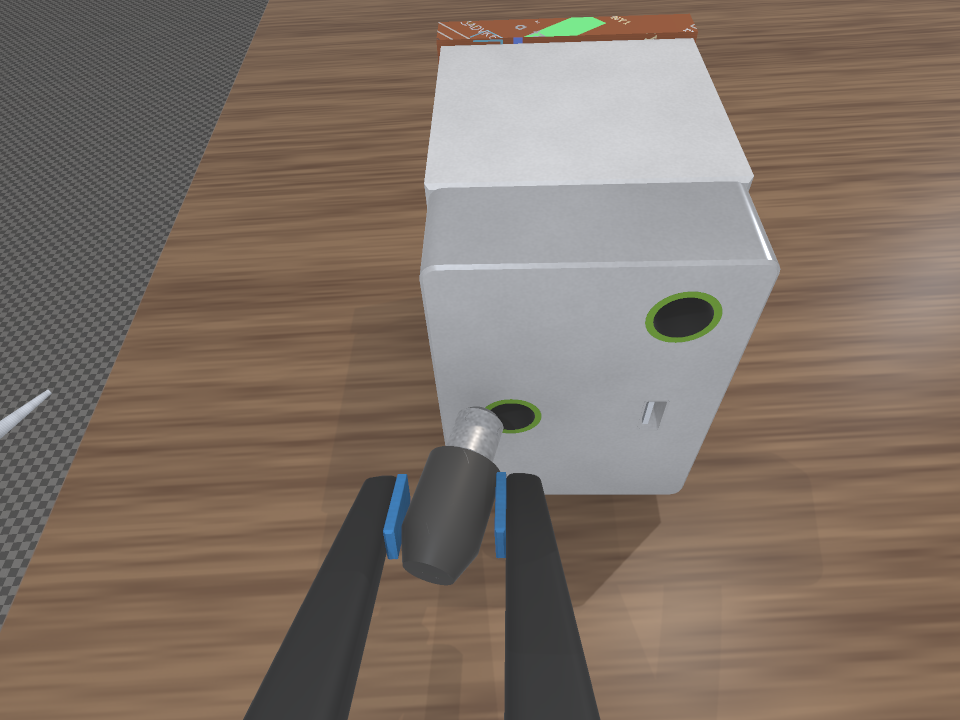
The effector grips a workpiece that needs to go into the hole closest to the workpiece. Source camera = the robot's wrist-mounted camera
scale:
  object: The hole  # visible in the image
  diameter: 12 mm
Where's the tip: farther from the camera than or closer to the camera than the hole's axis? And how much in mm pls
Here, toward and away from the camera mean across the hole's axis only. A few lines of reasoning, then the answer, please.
Tip at (482, 416), hole at (511, 416)
Gap along the axis ≈ 4.1 mm
Pushed straight in, it lands at (482, 402)
Its miss has a component of 14.5 px closer to the camera
Scale that way ≈ 2.31 px/mm
Offset = 14.5 / 2.31 = 6.3 mm
Answer: Closer, 6.3 mm

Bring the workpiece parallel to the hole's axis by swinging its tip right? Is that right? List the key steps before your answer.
Tip at (482, 416)
30 mm back along its center line: (442, 532)
If it were straight, that would be at (480, 536)
The difference has a component of 38.1 px left
At about 4.79 px/mm, that's 38.1 / 4.79 = 8.0 mm
Its tail end leans asin(8.0 / 30) = 15° that way, so its tip points right
Answer: No

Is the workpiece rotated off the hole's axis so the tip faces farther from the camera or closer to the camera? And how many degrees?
Closer, 1°
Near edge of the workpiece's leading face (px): (481, 407)
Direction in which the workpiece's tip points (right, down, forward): [0.28, -0.76, 0.59]
